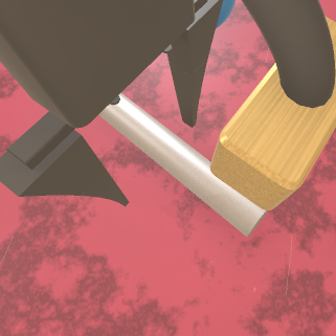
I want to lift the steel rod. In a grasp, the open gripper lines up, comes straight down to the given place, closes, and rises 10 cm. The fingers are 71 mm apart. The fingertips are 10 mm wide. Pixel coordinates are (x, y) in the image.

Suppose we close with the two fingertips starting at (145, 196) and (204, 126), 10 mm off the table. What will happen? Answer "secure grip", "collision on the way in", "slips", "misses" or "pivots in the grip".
secure grip
